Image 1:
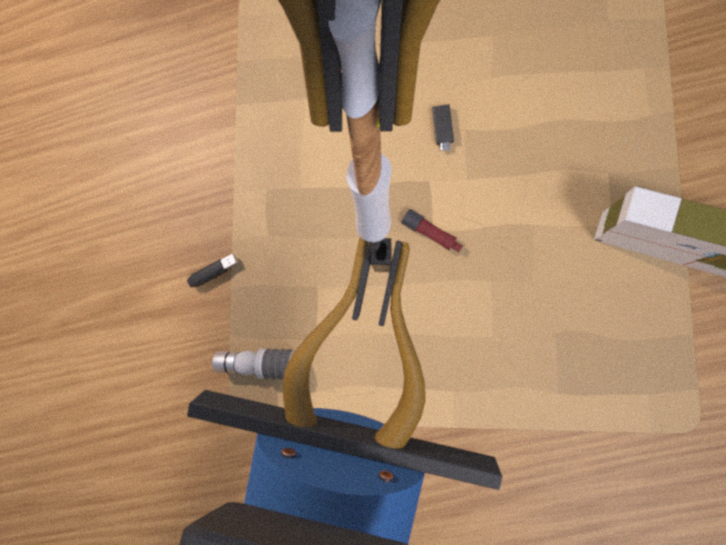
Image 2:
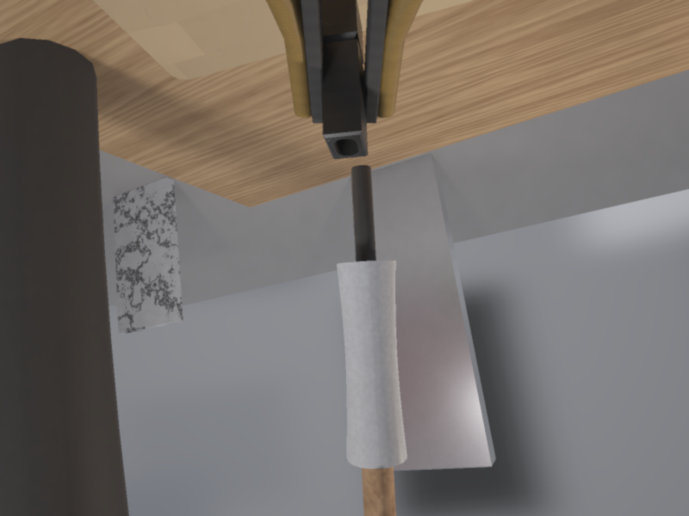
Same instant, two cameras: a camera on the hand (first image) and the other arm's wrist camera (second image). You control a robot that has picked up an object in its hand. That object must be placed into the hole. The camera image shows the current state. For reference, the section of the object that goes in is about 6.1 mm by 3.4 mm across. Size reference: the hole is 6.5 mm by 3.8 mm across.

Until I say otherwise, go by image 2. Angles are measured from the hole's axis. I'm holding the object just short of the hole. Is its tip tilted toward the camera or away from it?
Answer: Toward the camera.

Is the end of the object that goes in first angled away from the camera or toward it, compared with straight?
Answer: toward

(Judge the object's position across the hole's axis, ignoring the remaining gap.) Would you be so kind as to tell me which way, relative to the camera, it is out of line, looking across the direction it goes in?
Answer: Away from the camera

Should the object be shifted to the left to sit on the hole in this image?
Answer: Yes

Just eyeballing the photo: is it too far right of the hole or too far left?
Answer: It's too far right.
